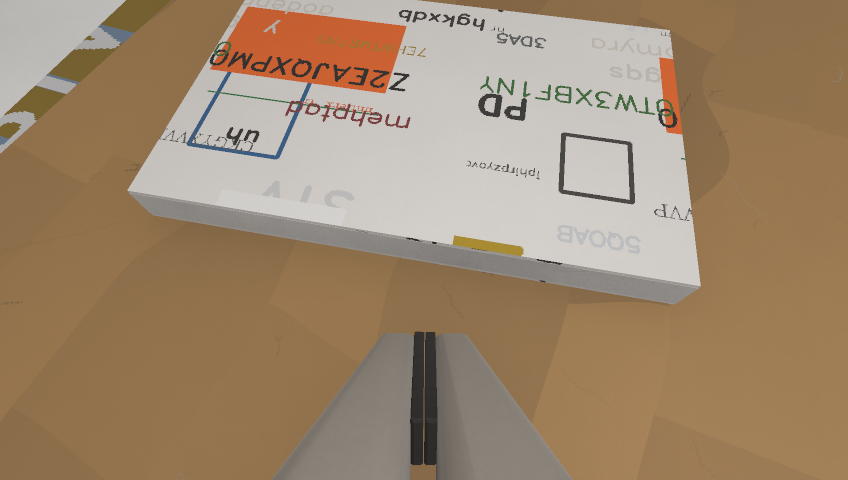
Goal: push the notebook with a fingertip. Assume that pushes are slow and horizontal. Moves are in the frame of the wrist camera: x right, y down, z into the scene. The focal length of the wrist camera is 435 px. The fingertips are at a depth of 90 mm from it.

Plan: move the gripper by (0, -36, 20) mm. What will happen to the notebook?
It slides along with almost no turn.

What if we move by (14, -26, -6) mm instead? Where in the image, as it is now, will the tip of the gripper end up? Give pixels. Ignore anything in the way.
(495, 222)
